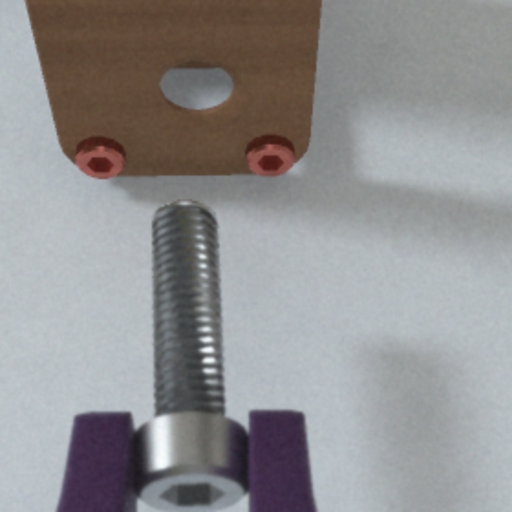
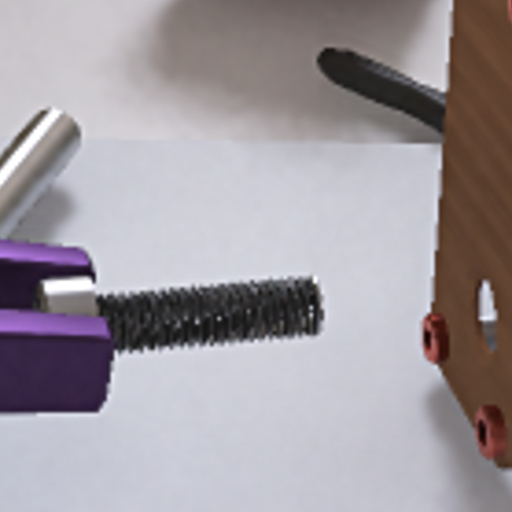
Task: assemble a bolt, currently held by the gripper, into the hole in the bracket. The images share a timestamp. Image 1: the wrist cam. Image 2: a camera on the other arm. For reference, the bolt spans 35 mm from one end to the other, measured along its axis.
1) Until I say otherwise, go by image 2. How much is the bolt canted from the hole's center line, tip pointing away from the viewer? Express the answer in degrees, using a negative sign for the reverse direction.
1

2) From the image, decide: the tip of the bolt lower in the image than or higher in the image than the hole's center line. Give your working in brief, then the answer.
Tip at (315, 305), hole at (479, 316)
Gap along the axis ≈ 21.6 mm
Pushed straight in, it lands at (477, 290)
Its miss has a component of 26.0 px toward the top of the picture
Scale that way ≈ 7.8 px/mm
Offset = 26.0 / 7.8 = 3.3 mm
So: Higher
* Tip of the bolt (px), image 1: (184, 219)
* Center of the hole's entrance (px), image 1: (196, 94)
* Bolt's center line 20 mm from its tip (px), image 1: (189, 367)
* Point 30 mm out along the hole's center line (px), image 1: (199, 293)
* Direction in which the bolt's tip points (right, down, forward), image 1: [-0.06, -0.92, 0.40]
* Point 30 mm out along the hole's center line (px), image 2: (252, 338)
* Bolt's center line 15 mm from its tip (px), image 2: (199, 316)
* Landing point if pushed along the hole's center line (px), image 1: (184, 77)

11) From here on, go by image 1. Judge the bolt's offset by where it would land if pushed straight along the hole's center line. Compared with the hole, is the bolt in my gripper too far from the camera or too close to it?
It's too close to the camera.
